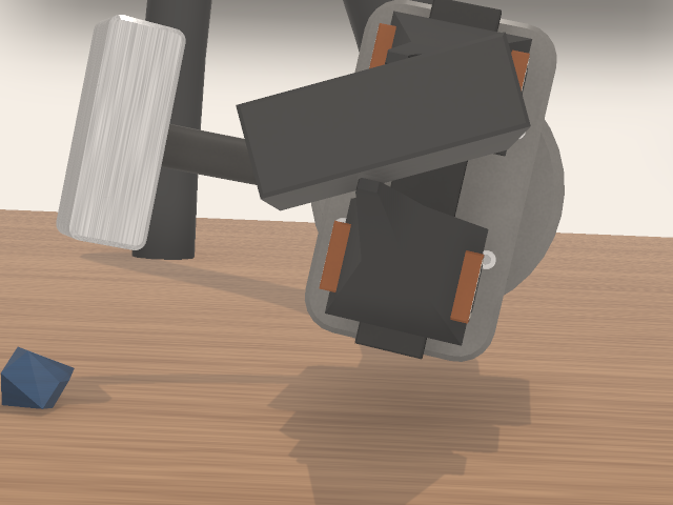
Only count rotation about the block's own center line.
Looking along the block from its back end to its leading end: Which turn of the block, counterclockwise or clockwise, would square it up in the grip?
counterclockwise
